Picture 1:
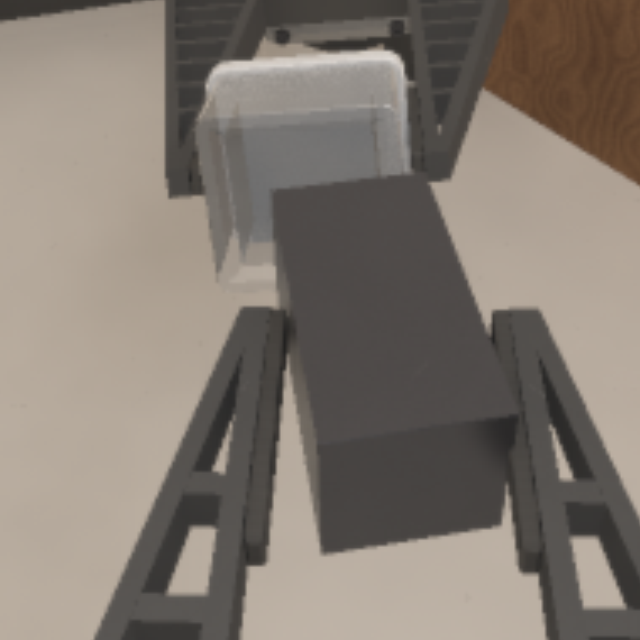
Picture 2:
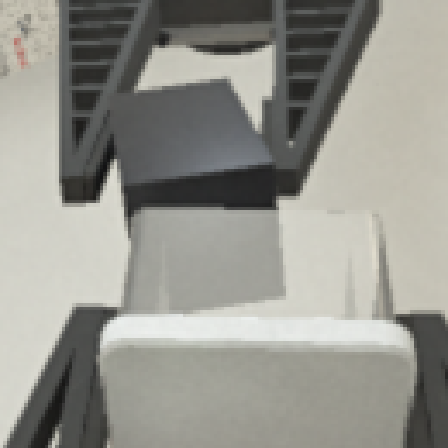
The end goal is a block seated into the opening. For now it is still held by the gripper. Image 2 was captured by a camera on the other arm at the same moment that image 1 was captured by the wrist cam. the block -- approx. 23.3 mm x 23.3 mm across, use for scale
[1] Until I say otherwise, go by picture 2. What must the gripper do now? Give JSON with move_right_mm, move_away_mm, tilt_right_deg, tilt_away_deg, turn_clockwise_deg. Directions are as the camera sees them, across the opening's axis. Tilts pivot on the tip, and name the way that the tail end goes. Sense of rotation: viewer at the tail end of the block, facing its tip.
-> {"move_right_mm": 7.6, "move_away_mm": -0.9, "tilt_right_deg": 10, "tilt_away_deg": -17, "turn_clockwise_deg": -4}
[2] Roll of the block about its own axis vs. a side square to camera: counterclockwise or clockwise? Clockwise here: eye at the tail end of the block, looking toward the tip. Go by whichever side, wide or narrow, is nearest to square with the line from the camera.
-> Counterclockwise
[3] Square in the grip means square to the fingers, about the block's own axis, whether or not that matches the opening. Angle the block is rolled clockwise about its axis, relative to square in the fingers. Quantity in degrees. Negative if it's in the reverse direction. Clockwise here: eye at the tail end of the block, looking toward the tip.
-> +2
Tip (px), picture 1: (348, 237)
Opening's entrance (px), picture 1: (304, 203)
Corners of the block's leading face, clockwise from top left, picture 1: (270, 189), (424, 170), (418, 279), (277, 298)
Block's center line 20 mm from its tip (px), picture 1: (375, 336)
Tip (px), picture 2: (205, 243)
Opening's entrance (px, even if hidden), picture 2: (255, 295)
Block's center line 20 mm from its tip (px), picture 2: (189, 191)
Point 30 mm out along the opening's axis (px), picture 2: (256, 163)
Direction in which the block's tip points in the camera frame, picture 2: [0.11, 0.32, -0.94]
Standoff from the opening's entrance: 11.2 mm
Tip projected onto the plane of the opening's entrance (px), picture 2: (202, 297)
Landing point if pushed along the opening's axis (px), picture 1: (350, 204)
